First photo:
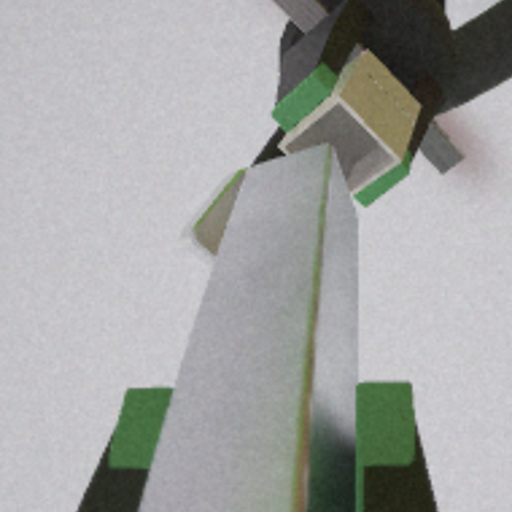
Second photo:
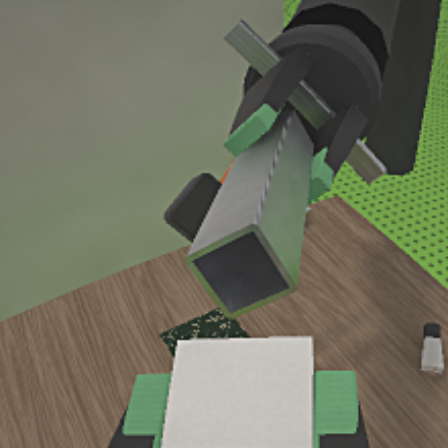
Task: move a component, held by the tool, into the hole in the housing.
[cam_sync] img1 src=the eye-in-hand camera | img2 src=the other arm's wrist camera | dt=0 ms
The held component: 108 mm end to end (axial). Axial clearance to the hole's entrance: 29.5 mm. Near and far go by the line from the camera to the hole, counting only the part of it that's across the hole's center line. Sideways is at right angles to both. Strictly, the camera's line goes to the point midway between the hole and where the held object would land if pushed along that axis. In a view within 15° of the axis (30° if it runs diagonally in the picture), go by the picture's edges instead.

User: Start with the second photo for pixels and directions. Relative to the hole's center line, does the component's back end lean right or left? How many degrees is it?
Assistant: 5° right
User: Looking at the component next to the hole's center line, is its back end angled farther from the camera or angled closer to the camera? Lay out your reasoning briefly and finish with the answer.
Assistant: Leading end at (241, 274)
50 mm back along its center line: (266, 191)
If it were straight, that would be at (256, 153)
The difference has a component of 33.0 px farther from the camera
At about 2.6 px/mm, that's 33.0 / 2.6 = 12.7 mm
Its back end leans asin(12.7 / 50) = 15° that way, so its leading end points closer to the camera
So: farther
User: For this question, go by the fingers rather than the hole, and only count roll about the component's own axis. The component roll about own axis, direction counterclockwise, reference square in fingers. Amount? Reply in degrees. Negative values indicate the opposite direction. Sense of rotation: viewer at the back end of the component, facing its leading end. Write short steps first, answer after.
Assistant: Across its leading end, its midline runs from (217, 240) to (262, 305)
Square in the fingers, that would run from (209, 246) to (271, 300)
So it's rolled about 15° counterclockwise
So: 15
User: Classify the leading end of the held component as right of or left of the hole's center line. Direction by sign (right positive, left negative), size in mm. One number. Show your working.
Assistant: Leading end at (241, 274), hole at (252, 374)
Gap along the axis ≈ 29.5 mm
Pushed straight in, it lands at (229, 384)
Its miss has a component of 21.5 px left
Scale that way ≈ 5.14 px/mm
Offset = 21.5 / 5.14 = 4.2 mm
So: -4.2
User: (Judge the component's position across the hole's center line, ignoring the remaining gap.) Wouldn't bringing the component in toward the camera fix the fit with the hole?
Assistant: Yes
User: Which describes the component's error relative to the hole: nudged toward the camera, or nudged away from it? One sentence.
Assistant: It's nudged away from the camera.
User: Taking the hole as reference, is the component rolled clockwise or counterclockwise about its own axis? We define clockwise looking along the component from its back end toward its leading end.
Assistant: clockwise
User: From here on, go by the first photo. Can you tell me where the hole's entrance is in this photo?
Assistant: (338, 153)
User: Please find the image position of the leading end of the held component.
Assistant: (302, 194)
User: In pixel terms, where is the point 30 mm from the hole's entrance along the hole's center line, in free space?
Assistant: (307, 218)
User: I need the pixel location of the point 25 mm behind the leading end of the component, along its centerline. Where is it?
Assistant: (293, 249)
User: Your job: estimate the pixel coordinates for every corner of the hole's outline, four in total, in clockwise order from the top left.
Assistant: (284, 147), (338, 102), (395, 160), (339, 200)
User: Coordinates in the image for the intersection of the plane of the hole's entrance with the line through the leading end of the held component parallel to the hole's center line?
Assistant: (335, 132)
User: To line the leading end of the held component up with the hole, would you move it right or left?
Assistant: right
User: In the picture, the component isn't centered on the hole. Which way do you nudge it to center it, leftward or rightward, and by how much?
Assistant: Rightward, 3.3 mm
